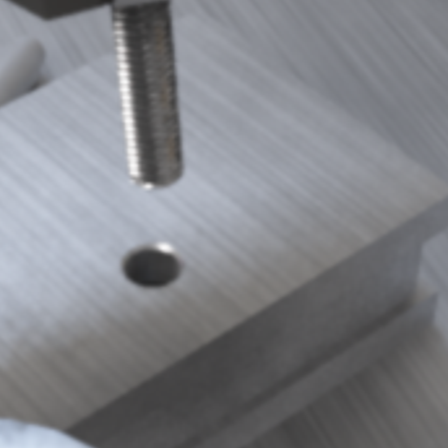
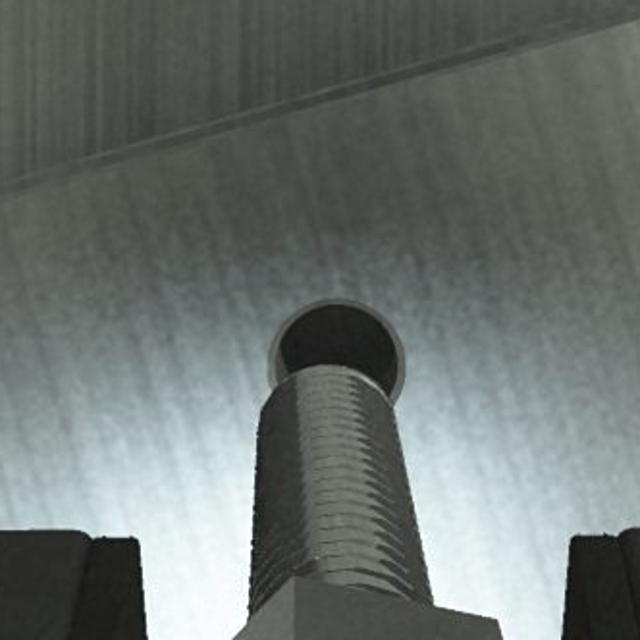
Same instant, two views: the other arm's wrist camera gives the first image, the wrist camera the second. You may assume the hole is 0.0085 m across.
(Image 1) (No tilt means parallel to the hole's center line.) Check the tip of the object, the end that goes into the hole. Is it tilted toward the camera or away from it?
Toward the camera

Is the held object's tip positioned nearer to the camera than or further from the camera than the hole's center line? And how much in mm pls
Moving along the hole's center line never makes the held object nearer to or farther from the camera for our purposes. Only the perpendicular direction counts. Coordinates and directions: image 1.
Nearer, 1 mm

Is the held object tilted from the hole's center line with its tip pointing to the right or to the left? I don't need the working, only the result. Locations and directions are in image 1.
Right

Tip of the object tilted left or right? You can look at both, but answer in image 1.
Right
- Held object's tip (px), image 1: (156, 173)
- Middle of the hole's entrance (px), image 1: (152, 265)
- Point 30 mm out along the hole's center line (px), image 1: (151, 107)
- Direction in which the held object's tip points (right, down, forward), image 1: [0.09, 0.72, 0.69]
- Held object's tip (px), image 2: (327, 430)
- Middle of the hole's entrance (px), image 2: (336, 367)
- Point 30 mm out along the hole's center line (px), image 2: (328, 519)
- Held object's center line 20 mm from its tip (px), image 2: (339, 603)
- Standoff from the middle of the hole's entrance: 19 mm
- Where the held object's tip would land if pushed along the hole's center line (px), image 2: (332, 350)
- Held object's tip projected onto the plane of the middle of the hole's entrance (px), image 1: (157, 269)

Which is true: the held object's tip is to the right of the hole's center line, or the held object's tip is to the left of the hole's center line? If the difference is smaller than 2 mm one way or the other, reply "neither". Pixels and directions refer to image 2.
neither

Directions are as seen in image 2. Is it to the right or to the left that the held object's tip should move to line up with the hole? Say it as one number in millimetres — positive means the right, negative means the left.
0
